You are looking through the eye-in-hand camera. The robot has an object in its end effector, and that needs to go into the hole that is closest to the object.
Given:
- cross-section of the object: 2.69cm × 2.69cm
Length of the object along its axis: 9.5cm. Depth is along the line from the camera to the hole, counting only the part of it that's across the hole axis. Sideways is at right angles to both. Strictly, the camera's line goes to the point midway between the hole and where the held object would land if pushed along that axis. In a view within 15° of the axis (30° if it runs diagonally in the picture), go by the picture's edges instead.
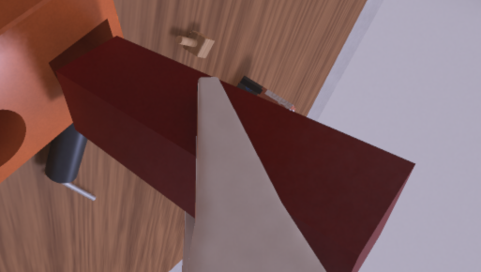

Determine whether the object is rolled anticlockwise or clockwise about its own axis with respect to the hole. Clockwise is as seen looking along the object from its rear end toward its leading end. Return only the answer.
Clockwise
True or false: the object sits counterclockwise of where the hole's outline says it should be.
False.
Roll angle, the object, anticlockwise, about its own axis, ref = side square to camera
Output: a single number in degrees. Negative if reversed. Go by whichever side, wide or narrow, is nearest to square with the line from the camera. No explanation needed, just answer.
-36
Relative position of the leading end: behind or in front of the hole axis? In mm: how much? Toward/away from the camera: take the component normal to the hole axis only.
In front, 1 mm
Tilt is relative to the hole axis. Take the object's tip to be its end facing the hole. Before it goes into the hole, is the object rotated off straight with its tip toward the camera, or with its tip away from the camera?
It's rotated with its tip away from the camera.
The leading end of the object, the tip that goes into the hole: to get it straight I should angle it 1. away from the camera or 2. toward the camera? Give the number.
2
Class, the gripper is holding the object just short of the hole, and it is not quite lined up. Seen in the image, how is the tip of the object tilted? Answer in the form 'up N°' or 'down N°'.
down 7°
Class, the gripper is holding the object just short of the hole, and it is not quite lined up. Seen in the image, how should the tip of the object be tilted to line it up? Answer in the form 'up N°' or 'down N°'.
up 7°
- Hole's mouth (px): (89, 64)
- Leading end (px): (95, 83)
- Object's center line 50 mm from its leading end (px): (203, 145)
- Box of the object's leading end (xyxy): [55, 35, 127, 129]
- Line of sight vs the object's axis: 45°
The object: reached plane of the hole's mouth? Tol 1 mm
No
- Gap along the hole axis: 9 mm
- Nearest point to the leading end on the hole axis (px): (104, 76)
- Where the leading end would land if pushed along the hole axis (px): (80, 71)
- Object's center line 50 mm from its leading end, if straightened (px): (198, 167)
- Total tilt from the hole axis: 10°
